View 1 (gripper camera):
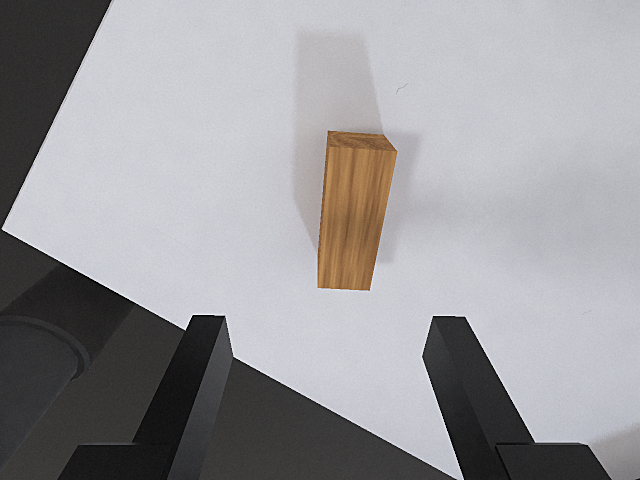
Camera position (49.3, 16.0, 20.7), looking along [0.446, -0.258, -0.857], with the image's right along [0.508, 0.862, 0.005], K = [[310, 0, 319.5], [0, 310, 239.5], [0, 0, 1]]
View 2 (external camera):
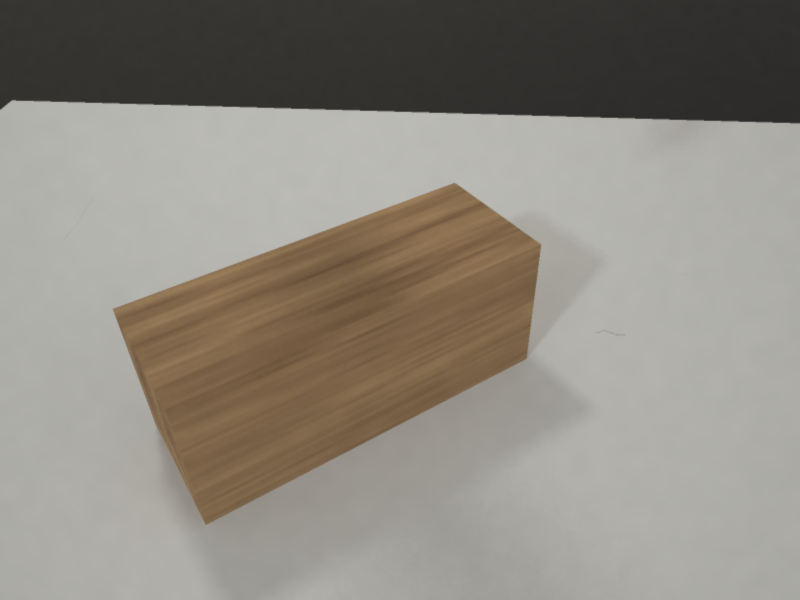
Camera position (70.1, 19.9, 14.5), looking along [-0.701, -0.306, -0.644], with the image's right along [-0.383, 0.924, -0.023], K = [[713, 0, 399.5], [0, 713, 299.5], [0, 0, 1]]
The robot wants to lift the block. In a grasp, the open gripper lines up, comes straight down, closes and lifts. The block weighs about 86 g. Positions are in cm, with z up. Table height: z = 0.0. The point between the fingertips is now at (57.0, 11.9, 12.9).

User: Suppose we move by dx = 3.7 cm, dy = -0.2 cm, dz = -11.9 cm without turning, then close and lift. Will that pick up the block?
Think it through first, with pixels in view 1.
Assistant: Open fingertips: (298, 241) and (393, 242)
Their height above the table: 1.0 cm
Way in: clear.
The fingers overlap it by 3.0 cm from their tips.
Width at the pads: 3.6 cm
Once gripped, the pads press on it head-on.
Weight: about 86 g
Center of mass: (349, 213), 2.9 cm horizontally from the middle of where it's gripped
The pads can hold that.
Answer: Yes

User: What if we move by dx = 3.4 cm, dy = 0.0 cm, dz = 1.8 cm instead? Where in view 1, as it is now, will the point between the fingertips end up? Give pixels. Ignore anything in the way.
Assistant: (376, 431)

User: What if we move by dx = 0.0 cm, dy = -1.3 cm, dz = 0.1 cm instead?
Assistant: (299, 350)
